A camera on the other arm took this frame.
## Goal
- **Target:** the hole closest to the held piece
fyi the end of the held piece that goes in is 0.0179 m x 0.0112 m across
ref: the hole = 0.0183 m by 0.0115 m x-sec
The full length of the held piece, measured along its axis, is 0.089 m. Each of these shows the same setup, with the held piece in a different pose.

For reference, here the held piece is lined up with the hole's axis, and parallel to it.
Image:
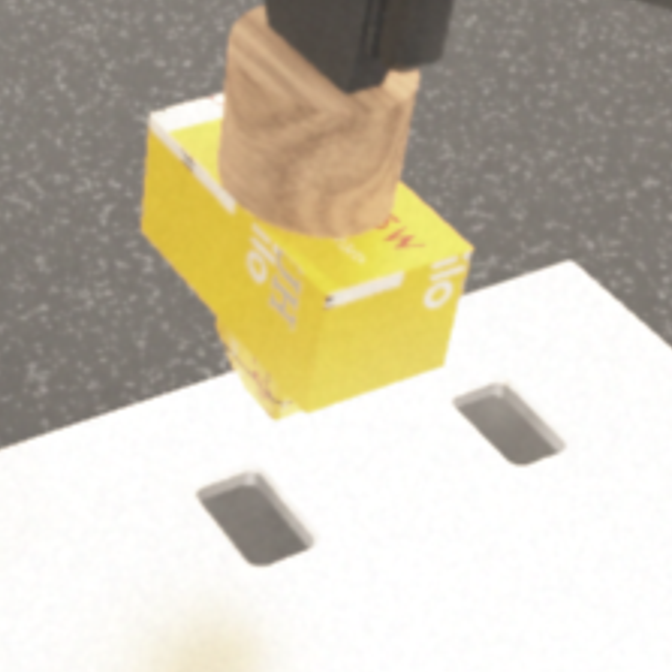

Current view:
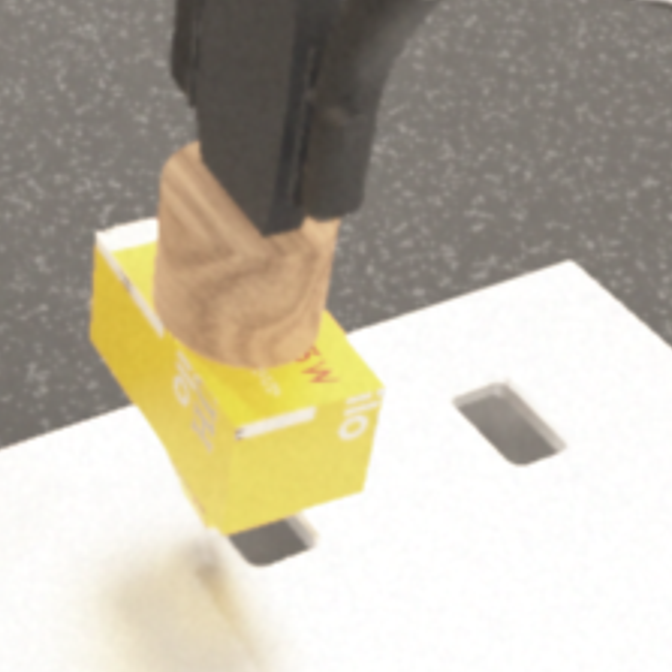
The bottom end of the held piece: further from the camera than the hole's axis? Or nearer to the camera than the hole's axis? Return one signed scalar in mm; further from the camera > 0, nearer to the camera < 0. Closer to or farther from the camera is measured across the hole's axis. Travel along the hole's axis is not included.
-4.7

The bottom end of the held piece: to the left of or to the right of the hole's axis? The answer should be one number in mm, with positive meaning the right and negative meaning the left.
-6.7

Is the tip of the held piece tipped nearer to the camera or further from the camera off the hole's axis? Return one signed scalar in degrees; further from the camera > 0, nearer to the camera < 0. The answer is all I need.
0
